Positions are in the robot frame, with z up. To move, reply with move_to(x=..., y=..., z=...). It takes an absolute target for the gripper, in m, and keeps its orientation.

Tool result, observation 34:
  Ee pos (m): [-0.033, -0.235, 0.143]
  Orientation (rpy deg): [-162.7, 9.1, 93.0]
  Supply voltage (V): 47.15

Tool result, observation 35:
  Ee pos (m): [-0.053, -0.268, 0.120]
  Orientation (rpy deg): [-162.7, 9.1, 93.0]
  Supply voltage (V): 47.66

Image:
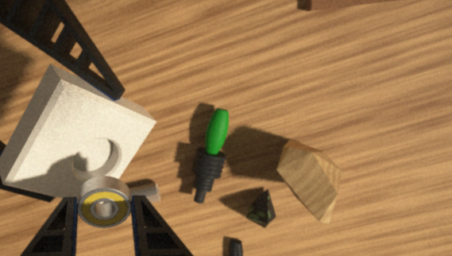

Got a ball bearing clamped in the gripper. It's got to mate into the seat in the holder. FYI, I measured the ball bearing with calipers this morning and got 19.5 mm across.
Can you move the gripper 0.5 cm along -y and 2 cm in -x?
move_to(x=-0.073, y=-0.273, z=0.120)
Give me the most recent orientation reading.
[-162.7, 9.1, 93.0]
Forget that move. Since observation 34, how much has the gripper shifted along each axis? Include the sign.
[-0.020, -0.033, -0.023]
